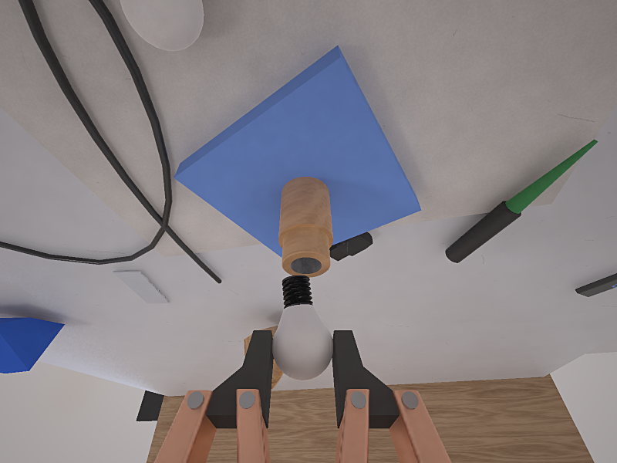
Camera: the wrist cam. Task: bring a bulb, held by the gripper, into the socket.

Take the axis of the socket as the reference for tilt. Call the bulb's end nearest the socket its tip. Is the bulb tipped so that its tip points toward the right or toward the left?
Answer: Its tip points toward the left.
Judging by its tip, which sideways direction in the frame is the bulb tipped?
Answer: Left
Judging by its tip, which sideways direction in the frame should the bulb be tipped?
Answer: Right
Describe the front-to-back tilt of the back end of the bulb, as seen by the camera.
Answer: Leaning away from the camera
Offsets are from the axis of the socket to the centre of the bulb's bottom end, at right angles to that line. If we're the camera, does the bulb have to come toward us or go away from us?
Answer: toward us
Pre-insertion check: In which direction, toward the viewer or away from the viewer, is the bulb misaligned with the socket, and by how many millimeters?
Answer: Away from the viewer, 2 mm
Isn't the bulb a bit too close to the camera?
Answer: No
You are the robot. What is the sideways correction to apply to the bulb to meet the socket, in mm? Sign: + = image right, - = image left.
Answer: +4 mm
